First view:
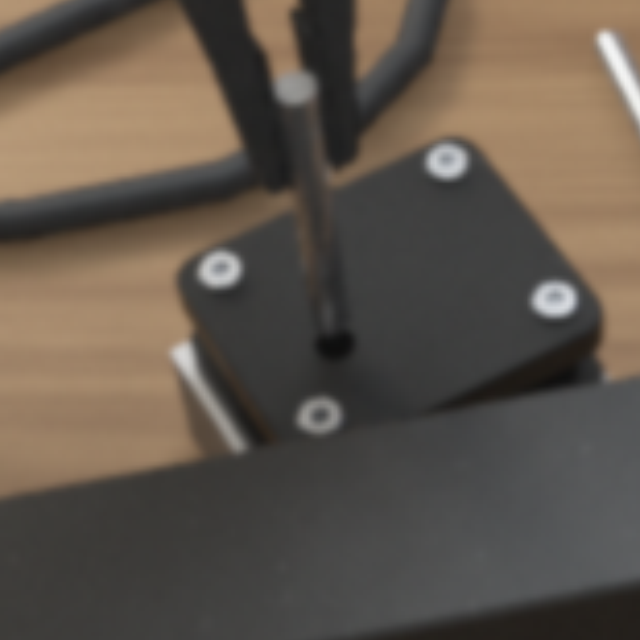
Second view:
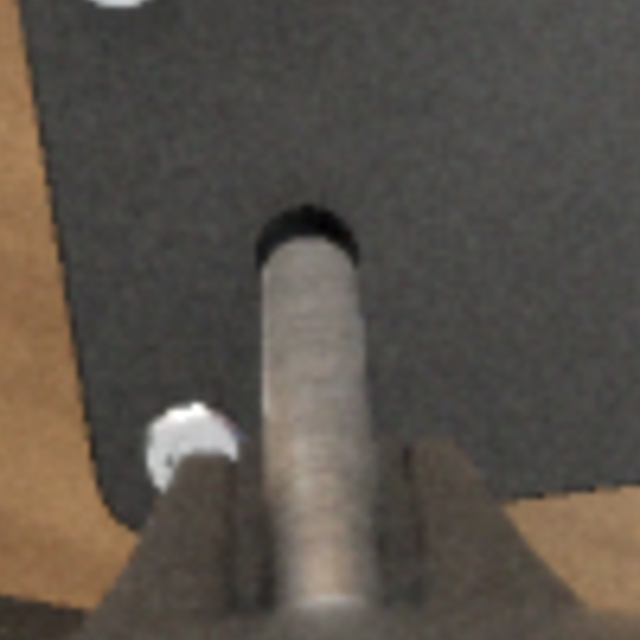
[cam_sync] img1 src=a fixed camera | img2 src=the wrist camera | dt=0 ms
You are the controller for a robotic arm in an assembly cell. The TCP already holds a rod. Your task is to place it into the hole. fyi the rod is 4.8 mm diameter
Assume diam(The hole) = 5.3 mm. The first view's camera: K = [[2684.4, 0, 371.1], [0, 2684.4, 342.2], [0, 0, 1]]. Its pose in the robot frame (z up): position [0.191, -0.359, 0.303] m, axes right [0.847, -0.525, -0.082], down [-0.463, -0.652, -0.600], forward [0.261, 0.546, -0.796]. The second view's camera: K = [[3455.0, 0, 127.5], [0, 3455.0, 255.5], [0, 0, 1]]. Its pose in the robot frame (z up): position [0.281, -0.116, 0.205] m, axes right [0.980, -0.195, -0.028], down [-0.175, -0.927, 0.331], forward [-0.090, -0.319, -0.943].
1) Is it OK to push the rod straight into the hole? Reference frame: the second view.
Yes. It's lined up and straight, so slide it straight in.
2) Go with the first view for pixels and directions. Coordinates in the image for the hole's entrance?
(335, 343)
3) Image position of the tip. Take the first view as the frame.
(331, 320)
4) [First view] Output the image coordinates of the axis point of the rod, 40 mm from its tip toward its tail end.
(297, 101)
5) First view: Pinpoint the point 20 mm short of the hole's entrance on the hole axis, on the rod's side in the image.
(319, 242)
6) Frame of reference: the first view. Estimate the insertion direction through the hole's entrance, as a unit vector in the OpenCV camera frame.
[0.08, 0.60, 0.80]
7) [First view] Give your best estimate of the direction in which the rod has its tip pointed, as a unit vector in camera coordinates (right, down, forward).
[0.08, 0.60, 0.80]
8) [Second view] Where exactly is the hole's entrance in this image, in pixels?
(306, 254)
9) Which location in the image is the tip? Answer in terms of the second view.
(308, 283)
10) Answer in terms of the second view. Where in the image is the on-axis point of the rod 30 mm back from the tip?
(323, 526)
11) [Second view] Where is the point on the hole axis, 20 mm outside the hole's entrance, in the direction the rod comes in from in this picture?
(315, 398)
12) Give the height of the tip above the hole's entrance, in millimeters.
4.7 mm
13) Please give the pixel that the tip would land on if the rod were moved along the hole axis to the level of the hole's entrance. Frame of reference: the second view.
(306, 252)
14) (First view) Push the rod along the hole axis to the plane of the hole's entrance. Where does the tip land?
(334, 343)
